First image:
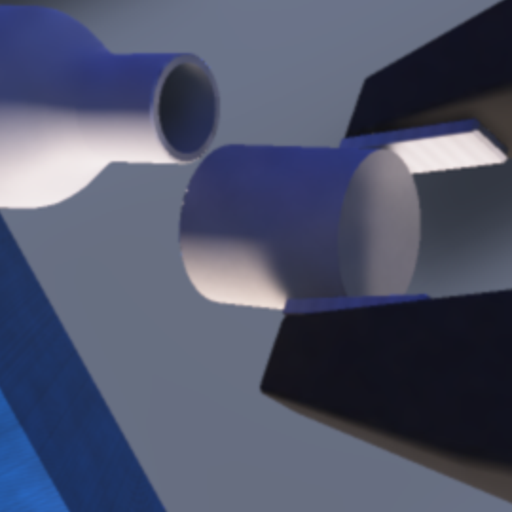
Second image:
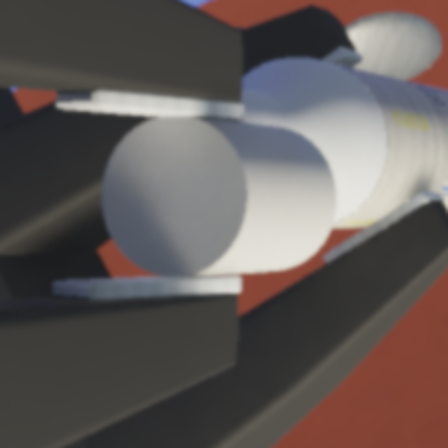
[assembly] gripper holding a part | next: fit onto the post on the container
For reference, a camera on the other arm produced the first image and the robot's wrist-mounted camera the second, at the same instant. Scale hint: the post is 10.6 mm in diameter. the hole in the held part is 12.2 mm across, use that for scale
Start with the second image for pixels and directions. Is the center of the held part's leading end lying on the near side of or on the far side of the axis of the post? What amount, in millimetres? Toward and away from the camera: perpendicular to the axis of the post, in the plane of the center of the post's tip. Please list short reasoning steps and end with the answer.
The second image: leading end at (272, 198), post at (203, 131)
The first image: leading end at (227, 222), post at (188, 108)
Let g be the gap along the axis, d the offset away from the second image's camera, and s the offset downward in the second image
s ≈ 6.6 mm
In the second image it looks -7.5 mm out along the axis: 0.54 g + 0.84 d - 0.03 s = -7.5
In the first image it looks 3.9 mm out along the axis: 0.79 g - 0.5 d - 0.36 s = 3.9
Solving: g = 1.7 mm, d = -9.8 mm
Answer: Near side, 9.8 mm

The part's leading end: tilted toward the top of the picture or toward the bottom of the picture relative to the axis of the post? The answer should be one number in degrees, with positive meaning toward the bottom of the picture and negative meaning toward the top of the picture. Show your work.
Leading end at (272, 198)
10 mm back along its center line: (218, 197)
If it were straight, that would be at (218, 196)
The difference has a component of 1.0 px toward the bottom of the picture
At about 10.13 px/mm, that's 1.0 / 10.13 = 0.1 mm
Its tail end leans asin(0.1 / 10) = 1° that way, so its leading end points toward the top of the picture
Answer: -1

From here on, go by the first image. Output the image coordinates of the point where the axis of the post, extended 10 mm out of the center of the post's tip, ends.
(276, 109)

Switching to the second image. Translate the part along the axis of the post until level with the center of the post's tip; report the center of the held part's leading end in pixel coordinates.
(281, 198)

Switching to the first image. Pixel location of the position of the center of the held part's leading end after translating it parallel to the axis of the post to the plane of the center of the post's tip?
(212, 221)

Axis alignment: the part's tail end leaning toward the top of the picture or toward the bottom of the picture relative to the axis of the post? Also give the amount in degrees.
0°

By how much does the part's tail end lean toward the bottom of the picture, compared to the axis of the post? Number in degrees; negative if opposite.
0
